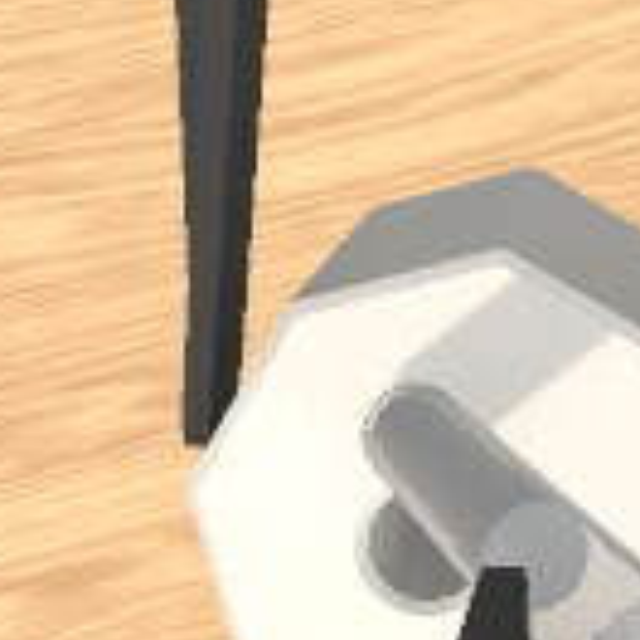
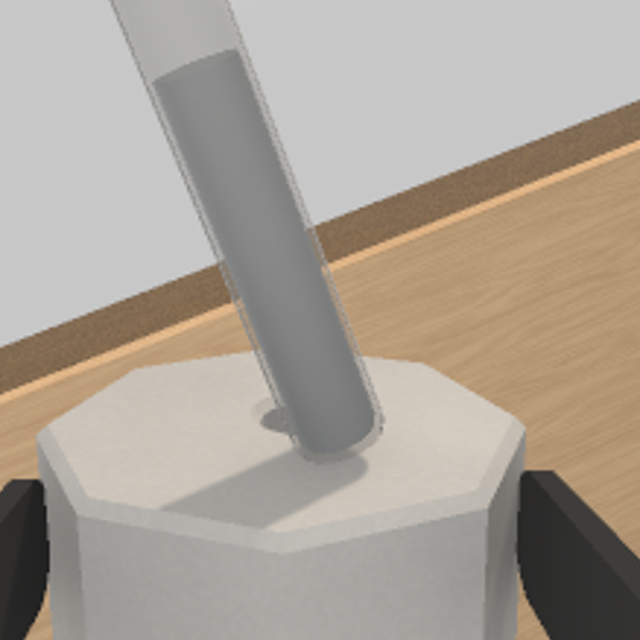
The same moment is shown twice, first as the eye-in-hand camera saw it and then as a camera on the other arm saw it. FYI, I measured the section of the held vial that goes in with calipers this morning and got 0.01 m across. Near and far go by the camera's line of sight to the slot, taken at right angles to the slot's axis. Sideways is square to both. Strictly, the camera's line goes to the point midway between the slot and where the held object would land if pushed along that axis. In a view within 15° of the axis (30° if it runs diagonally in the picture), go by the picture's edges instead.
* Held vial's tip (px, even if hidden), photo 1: x=410, y=431
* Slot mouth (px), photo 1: x=426, y=547
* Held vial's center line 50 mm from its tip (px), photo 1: x=572, y=594
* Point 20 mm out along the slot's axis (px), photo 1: x=401, y=625
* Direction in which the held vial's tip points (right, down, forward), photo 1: [-0.36, -0.13, 0.92]
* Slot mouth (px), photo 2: x=311, y=411
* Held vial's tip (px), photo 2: x=341, y=439
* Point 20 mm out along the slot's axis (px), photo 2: x=310, y=243
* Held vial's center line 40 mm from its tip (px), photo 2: x=199, y=77
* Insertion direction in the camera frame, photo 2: [0.02, 0.96, 0.27]
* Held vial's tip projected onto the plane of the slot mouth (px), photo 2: x=341, y=453
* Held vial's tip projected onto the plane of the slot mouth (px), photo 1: x=412, y=426

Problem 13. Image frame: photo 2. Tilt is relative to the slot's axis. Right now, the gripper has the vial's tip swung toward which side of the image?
Right

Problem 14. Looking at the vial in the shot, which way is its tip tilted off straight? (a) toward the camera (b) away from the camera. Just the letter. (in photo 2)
b

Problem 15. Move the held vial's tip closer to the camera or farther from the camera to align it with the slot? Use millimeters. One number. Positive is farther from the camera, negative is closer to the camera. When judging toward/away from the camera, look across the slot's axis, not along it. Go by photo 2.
+11.8

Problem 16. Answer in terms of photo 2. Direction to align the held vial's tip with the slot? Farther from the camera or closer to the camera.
Farther

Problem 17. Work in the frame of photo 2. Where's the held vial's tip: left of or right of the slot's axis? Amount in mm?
Right, 3.3 mm

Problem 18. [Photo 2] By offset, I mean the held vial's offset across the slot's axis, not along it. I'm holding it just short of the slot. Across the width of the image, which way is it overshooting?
To the right.
